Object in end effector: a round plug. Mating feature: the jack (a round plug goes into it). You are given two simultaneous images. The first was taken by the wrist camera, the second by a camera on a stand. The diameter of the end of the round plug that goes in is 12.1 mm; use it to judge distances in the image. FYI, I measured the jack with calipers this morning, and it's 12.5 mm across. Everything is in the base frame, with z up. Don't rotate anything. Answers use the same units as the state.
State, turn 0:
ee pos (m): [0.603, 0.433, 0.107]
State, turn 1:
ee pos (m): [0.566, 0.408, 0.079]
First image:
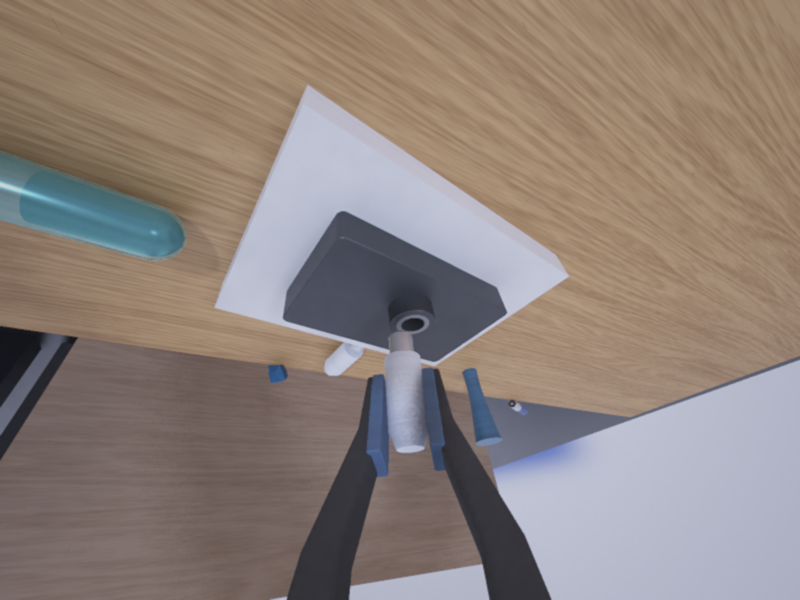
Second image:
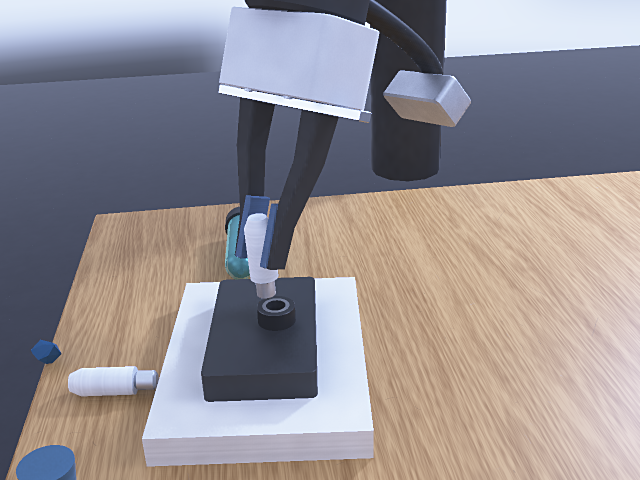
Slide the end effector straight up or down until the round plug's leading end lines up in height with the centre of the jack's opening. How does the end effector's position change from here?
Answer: [0.000, 0.000, -0.004]

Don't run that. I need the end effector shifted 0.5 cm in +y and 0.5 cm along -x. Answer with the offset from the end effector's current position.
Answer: [-0.005, 0.005, 0.000]
